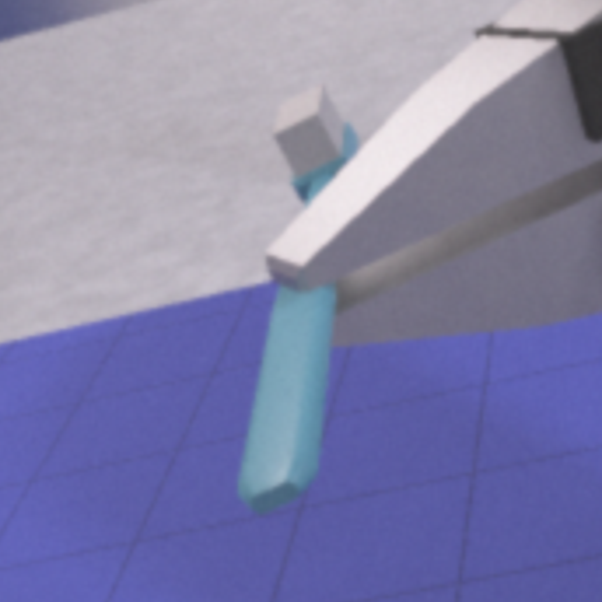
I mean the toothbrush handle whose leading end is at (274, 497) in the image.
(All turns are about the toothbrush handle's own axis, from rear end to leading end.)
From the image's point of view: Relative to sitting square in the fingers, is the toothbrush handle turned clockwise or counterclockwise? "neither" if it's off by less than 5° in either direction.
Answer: counterclockwise
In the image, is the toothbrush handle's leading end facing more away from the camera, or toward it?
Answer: toward
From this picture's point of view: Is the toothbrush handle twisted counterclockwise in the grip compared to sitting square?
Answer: yes
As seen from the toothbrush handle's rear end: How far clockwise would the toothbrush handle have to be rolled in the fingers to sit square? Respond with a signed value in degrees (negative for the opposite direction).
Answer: -10
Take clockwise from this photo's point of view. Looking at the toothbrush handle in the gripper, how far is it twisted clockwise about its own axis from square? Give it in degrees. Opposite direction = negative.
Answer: -10
